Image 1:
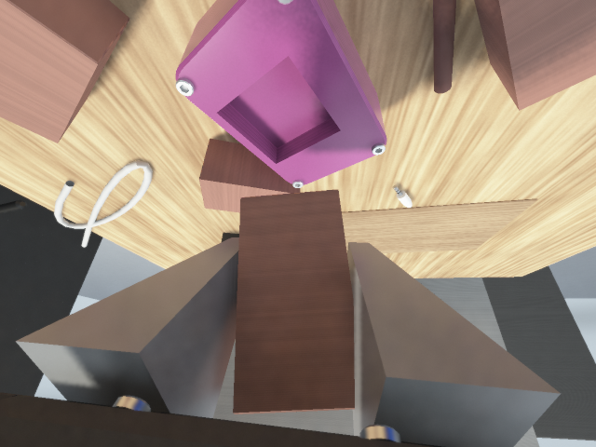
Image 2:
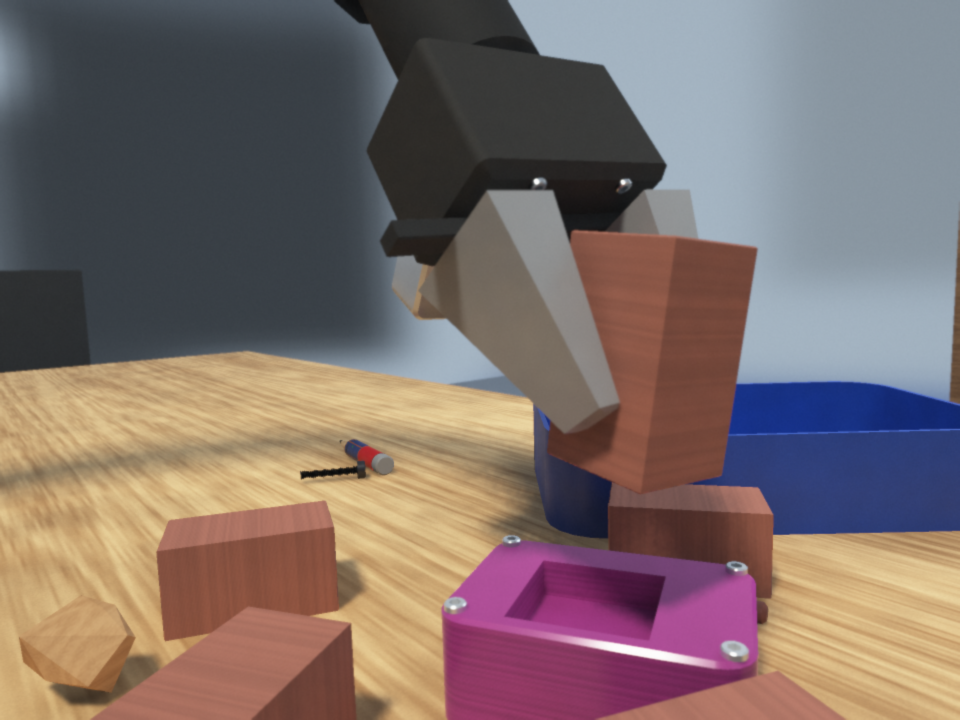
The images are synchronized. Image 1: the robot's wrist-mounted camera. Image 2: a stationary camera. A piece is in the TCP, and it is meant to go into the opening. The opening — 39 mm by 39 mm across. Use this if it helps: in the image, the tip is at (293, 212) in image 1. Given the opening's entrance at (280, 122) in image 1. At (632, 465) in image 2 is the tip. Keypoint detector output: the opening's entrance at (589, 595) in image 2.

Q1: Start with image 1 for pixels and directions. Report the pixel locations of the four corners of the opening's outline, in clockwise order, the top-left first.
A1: (216, 112), (288, 55), (340, 130), (275, 164)

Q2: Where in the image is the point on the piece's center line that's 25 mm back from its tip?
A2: (296, 274)

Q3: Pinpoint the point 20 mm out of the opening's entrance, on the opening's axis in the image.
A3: (278, 155)

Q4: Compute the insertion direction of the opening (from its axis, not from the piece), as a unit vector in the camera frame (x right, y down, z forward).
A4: [0.02, -0.88, 0.47]

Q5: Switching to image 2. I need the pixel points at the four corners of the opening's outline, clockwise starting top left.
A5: (543, 560), (666, 576), (649, 640), (503, 616)

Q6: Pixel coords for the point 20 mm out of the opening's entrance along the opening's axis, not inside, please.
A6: (588, 529)

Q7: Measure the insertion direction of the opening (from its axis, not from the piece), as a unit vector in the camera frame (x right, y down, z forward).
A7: [0.03, 0.99, 0.12]

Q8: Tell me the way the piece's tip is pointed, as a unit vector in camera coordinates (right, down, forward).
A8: [-0.09, 0.98, 0.17]

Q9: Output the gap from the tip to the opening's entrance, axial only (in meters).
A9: 0.0401

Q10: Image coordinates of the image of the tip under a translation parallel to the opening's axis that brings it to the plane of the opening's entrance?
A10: (633, 603)

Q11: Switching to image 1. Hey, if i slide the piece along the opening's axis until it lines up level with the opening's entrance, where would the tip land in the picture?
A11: (295, 141)

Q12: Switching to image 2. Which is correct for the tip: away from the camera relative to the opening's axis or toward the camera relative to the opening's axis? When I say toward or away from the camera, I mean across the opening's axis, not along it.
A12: Toward

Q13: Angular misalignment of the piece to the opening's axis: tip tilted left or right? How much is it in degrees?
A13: 7.3° left

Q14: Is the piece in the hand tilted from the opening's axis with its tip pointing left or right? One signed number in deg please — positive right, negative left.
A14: -7.3

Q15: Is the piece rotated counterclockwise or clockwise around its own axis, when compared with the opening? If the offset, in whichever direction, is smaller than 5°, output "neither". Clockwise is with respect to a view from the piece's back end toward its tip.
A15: Clockwise

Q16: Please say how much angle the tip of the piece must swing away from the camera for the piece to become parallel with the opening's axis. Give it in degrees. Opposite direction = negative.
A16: -1.6

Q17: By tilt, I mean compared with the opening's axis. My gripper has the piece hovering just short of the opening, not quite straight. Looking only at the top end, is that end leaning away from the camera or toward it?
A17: Toward the camera.
